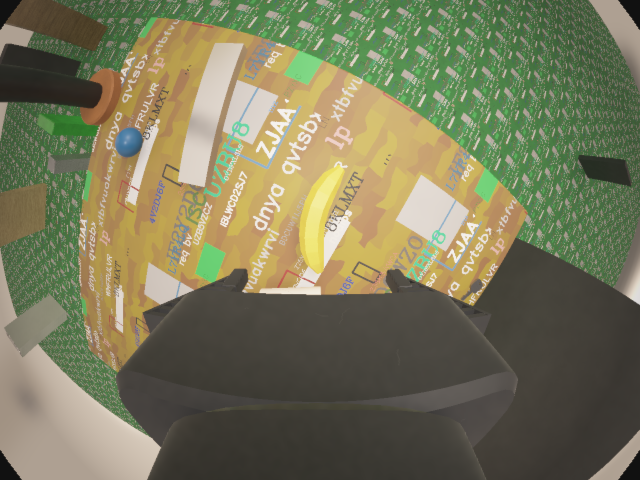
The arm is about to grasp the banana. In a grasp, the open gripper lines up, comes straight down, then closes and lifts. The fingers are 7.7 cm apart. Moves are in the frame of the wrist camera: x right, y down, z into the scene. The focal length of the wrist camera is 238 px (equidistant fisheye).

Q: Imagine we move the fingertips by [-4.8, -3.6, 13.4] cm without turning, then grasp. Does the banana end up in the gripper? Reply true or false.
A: false

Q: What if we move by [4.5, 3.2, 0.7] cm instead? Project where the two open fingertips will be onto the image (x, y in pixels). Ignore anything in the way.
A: [327, 327] and [444, 319]

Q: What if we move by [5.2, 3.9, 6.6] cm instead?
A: [334, 310] and [419, 306]
